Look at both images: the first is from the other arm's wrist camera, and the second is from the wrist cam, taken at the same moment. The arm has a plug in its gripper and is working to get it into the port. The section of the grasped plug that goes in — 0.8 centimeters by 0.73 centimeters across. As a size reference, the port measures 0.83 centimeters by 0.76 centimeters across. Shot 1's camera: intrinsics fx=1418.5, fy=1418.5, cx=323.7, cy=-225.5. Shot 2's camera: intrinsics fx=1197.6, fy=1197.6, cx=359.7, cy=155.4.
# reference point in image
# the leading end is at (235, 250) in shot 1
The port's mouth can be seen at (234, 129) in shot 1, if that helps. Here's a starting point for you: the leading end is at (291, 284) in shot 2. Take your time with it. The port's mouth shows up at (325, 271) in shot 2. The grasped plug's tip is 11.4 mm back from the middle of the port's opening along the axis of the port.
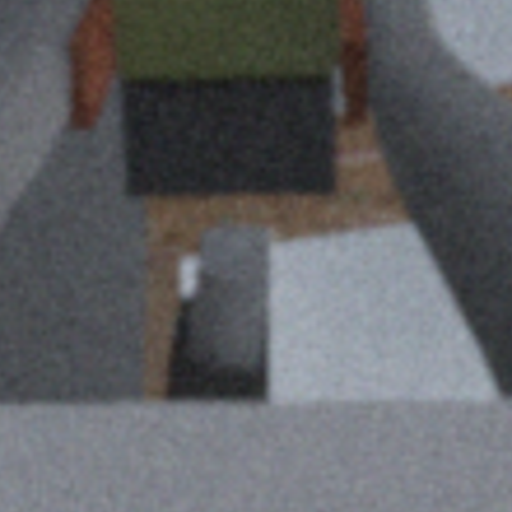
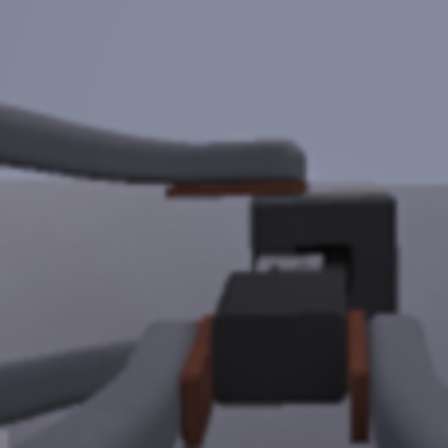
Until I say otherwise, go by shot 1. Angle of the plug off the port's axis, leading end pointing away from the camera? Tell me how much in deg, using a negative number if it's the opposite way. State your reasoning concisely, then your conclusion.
Leading end at (235, 250)
10 mm back along its center line: (226, 326)
If it were straight, that would be at (237, 323)
The difference has a component of 2.7 px nearer to the camera
At about 7.41 px/mm, that's 2.7 / 7.41 = 0.4 mm
Its back end leans asin(0.4 / 10) = 2° that way, so its leading end points further from the camera
Answer: 2
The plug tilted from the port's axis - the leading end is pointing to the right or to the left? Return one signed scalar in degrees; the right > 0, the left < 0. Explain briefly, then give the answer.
Leading end at (235, 250)
10 mm back along its center line: (226, 326)
If it were straight, that would be at (237, 323)
The difference has a component of 11.4 px to the left
At about 9.65 px/mm, that's 11.4 / 9.65 = 1.2 mm
Its back end leans asin(1.2 / 10) = 7° that way, so its leading end points to the right
Answer: 7
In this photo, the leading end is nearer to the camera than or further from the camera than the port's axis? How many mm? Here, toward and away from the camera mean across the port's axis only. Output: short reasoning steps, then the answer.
Leading end at (235, 250), port at (234, 129)
Gap along the axis ≈ 11.4 mm
Pushed straight in, it lands at (233, 160)
Its miss has a component of 30.9 px nearer to the camera
Scale that way ≈ 6.6 px/mm
Offset = 30.9 / 6.6 = 4.7 mm
Answer: Nearer, 4.7 mm
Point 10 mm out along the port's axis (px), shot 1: (236, 206)
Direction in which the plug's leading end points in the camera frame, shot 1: [0.12, -0.92, -0.38]
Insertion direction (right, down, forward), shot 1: [0.01, -0.91, -0.42]
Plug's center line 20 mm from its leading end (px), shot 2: (284, 328)
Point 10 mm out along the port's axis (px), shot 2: (327, 281)
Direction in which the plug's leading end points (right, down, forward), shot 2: [-0.02, -0.14, 0.99]
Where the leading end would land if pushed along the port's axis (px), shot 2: (291, 273)
